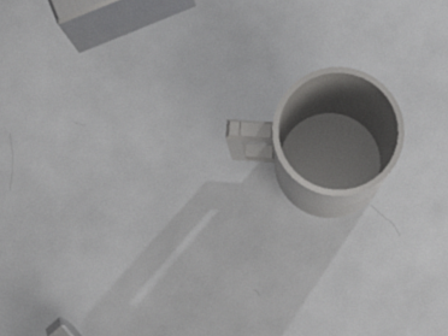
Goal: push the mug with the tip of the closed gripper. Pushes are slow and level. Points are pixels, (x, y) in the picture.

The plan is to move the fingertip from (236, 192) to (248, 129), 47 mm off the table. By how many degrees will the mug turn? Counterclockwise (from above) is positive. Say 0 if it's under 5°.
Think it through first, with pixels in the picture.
In the picture, it goes mostly up.
The center of mass is at (323, 149).
The push's line passes left of the center of mass.
Pushing up, left of the center of mass, turns it clockwise.
Answer: -33
